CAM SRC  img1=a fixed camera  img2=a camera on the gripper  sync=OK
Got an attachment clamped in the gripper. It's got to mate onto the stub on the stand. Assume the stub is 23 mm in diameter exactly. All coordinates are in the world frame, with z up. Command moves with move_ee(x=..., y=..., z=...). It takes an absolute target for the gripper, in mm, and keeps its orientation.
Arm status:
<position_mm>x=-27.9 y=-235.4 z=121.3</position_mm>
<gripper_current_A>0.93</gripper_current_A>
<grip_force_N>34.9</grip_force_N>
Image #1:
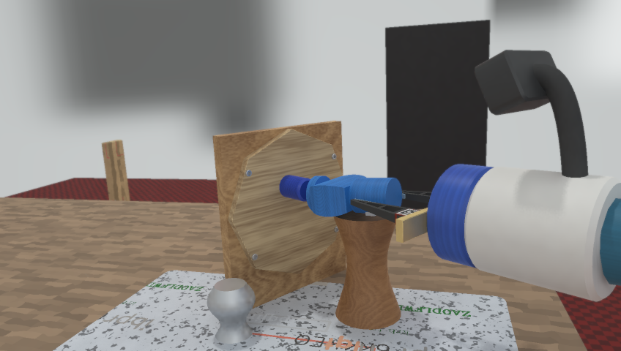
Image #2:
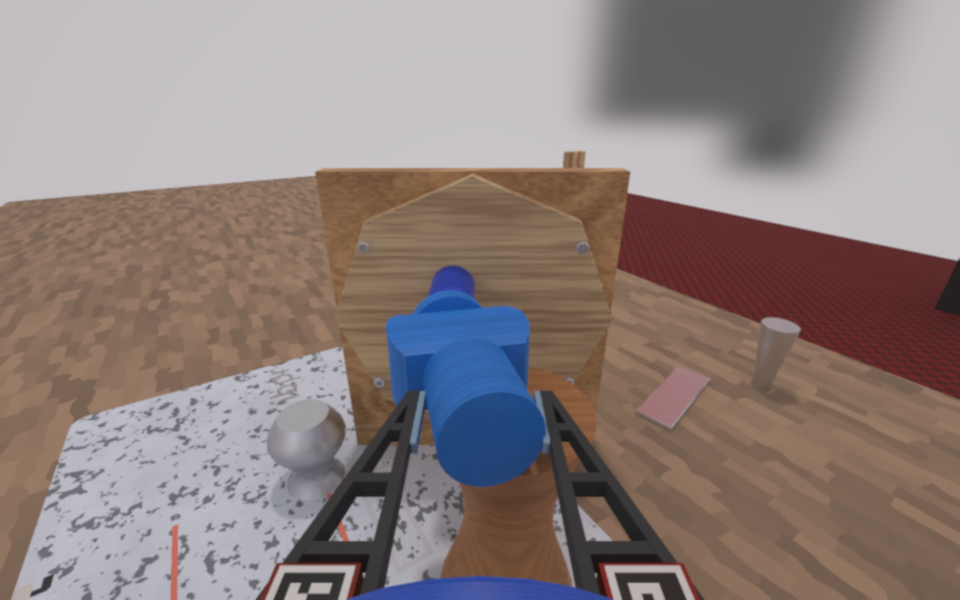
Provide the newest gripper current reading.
0.93 A
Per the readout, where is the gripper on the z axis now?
121.3 mm
